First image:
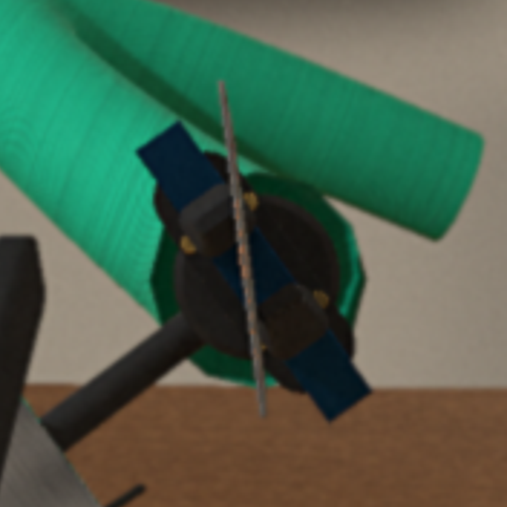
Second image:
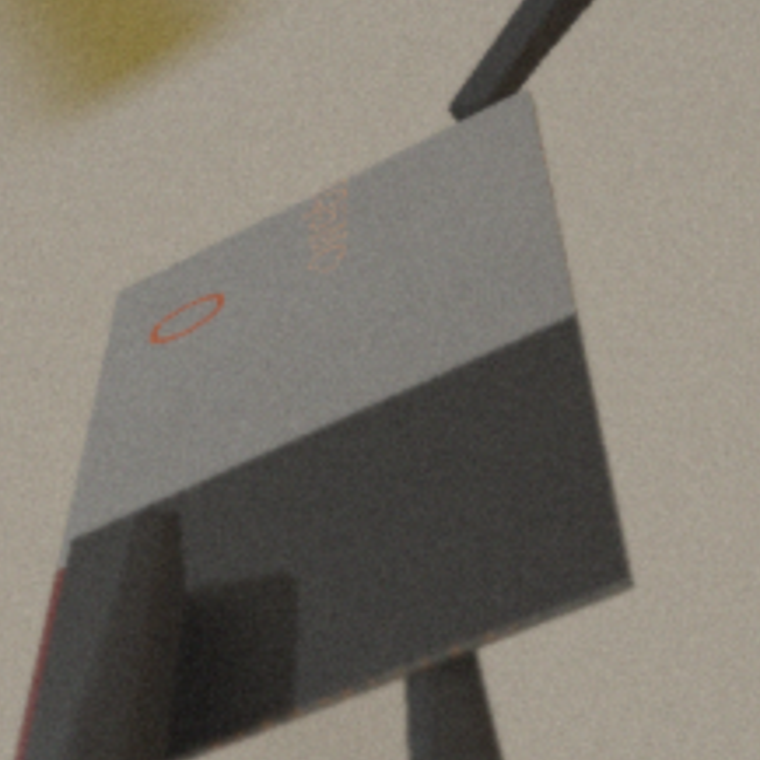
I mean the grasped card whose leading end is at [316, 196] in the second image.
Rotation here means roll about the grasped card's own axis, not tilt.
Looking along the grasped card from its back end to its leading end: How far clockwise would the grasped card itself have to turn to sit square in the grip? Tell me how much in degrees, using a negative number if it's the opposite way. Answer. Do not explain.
+28

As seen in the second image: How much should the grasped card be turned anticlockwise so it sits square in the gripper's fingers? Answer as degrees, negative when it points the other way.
-28

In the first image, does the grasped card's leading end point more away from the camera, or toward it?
Toward

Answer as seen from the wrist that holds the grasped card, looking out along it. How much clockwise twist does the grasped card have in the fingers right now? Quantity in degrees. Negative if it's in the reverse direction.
-28

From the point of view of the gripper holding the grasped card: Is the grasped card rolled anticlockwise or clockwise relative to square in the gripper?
Anticlockwise
